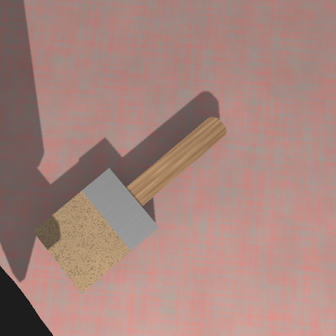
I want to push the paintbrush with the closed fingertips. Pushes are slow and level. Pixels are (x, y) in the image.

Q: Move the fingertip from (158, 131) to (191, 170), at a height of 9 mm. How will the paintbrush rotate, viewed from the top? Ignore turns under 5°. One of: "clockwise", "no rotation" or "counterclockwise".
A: clockwise
